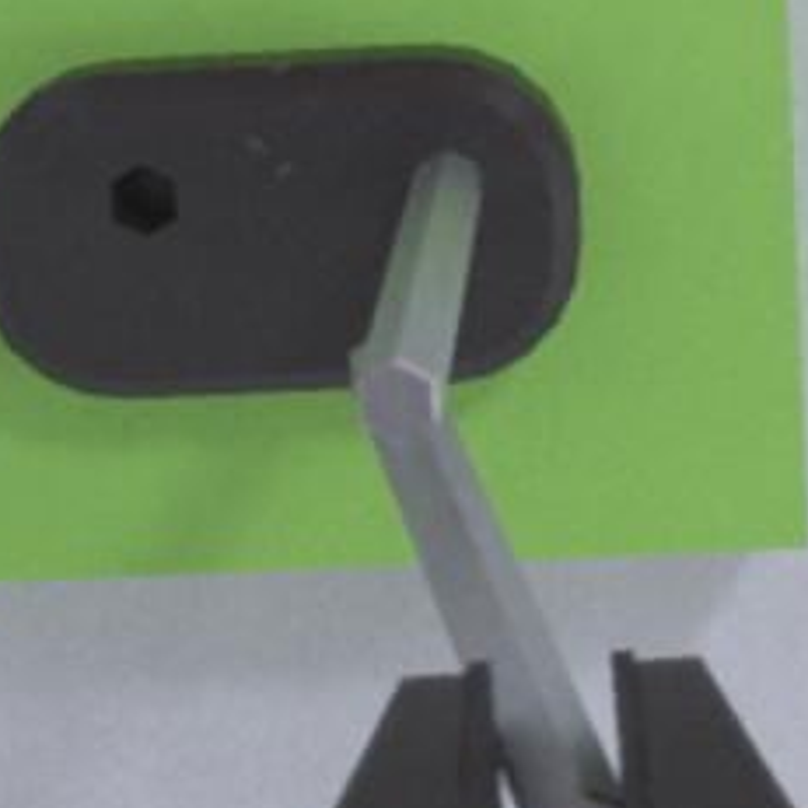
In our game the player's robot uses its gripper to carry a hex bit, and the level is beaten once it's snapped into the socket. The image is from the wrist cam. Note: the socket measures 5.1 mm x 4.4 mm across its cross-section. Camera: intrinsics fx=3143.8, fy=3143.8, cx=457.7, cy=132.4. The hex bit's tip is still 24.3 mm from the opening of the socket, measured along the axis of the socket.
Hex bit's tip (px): (384, 366)
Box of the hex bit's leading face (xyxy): [349, 330, 419, 401]
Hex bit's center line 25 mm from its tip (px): (458, 539)
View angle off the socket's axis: 15.5°
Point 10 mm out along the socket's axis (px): (120, 236)
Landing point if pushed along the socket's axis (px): (410, 265)
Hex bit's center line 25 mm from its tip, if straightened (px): (350, 499)

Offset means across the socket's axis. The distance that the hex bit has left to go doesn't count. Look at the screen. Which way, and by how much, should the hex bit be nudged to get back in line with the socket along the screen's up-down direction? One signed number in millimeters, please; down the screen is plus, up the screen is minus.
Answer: -4.3 mm

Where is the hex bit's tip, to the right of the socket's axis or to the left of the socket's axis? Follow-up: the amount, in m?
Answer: 0.0179 m right

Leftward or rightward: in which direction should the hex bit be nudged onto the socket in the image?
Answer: Leftward

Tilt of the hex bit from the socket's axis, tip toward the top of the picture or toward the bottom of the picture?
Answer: Up

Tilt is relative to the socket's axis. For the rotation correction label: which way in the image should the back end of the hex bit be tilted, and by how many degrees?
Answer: Left, 12.8°

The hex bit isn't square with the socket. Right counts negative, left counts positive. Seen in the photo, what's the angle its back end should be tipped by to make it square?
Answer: 12.8°
